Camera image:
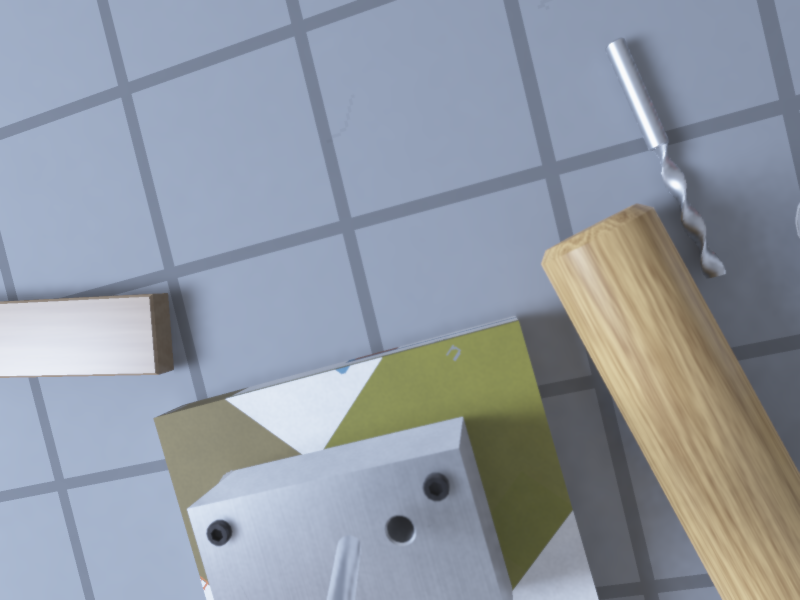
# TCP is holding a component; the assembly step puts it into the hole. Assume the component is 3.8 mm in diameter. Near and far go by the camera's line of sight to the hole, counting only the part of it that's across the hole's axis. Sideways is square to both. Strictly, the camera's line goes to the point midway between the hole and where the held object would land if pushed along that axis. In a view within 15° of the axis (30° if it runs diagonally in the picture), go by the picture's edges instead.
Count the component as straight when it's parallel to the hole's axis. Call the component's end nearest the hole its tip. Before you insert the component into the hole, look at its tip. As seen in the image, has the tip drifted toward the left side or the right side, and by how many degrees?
The left side, 11 degrees
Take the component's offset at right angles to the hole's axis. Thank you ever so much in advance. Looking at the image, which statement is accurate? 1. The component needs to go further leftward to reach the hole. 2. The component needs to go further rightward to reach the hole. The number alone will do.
2
